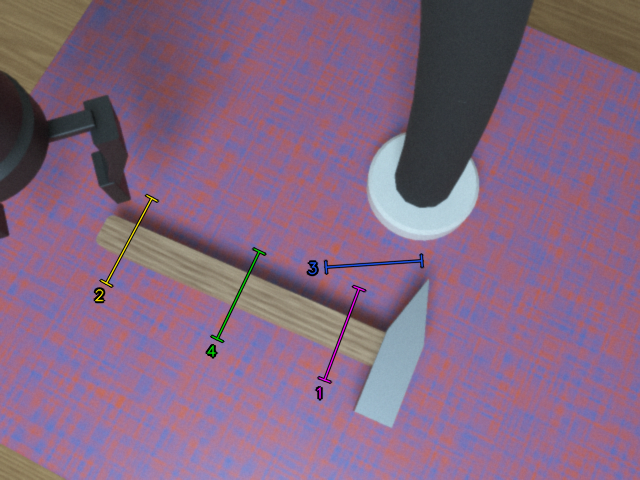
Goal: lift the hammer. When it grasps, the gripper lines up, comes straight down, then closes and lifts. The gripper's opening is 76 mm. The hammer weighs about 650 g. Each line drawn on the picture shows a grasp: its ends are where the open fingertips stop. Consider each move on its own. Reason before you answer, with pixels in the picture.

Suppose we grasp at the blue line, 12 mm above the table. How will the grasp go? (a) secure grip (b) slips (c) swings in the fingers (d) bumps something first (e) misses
Open fingertips: (326, 267) and (421, 260)
Way in: clear.
Between the pads: nothing. They close 7 mm to the side of it.
Answer: e

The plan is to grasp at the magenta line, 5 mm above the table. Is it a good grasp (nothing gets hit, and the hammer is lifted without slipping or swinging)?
Open fingertips: (324, 379) and (359, 288)
Way in: clear.
The fingers overlap it by 17 mm from their tips.
Width at the pads: 26 mm
Once gripped, the pads press on it head-on.
Weight: about 650 g
Center of mass: (374, 353), 29 mm horizontally from the middle of where it's gripped
The pads can hold that.
Answer: Yes.
